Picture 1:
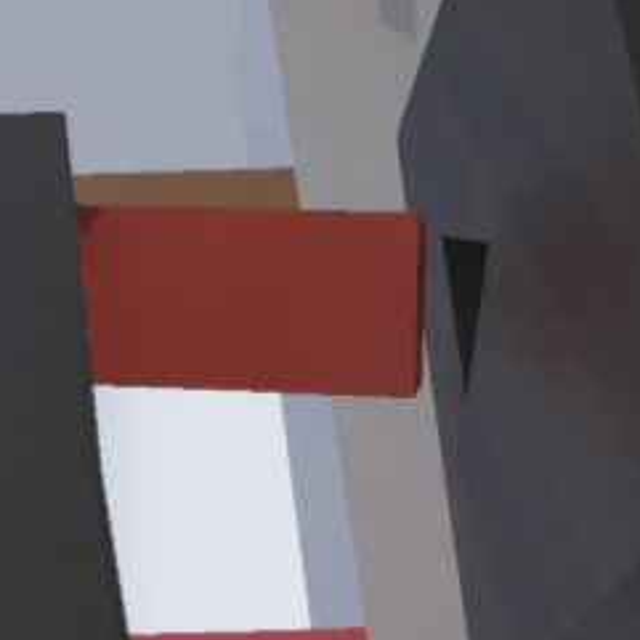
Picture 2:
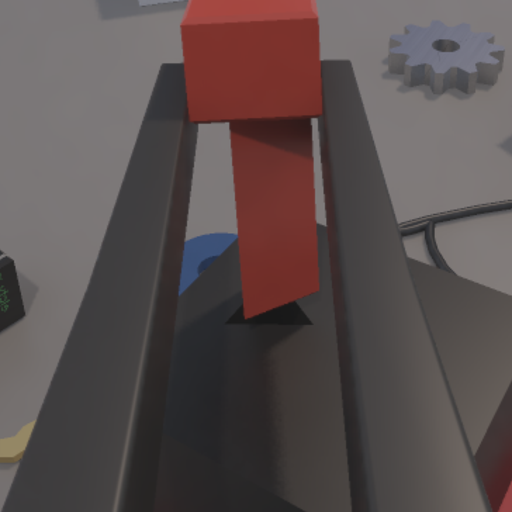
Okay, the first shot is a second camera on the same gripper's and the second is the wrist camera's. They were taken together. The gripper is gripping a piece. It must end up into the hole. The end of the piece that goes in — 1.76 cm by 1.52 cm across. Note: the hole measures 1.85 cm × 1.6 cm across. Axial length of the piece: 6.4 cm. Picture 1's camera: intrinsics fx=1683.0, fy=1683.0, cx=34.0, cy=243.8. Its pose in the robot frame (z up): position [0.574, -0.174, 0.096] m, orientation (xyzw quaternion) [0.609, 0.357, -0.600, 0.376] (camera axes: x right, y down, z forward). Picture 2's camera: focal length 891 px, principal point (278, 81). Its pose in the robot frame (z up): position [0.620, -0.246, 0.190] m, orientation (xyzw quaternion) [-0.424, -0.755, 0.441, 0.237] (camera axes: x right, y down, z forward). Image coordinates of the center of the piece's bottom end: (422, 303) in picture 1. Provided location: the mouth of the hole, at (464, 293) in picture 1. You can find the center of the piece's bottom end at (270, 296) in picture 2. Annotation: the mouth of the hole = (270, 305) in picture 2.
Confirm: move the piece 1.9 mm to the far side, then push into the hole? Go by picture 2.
Not yet. Tilt the piece's rear end 10° to the near side, pivoting on its tip. Roll it 33° clockwise, as seen from its rear end. Then make that move, and slide it straight in.
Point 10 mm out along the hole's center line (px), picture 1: (362, 296)
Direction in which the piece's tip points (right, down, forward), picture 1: [0.99, 0.02, -0.17]
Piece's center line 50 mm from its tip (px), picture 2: (255, 69)
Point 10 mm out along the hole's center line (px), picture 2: (269, 270)
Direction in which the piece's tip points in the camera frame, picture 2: [0.05, 0.94, 0.35]
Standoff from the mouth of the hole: 4.6 mm
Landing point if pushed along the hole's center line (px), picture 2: (271, 312)
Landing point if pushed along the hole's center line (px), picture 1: (469, 302)

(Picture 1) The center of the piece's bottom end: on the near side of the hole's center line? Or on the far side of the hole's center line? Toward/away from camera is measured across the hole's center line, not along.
Near side

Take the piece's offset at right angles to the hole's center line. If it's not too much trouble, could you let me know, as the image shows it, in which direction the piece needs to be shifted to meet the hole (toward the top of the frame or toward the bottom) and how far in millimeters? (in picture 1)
Toward the top of the frame, 0.9 mm

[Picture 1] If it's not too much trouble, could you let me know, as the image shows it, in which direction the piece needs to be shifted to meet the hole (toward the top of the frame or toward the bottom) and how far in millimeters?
Toward the top of the frame, 0.9 mm
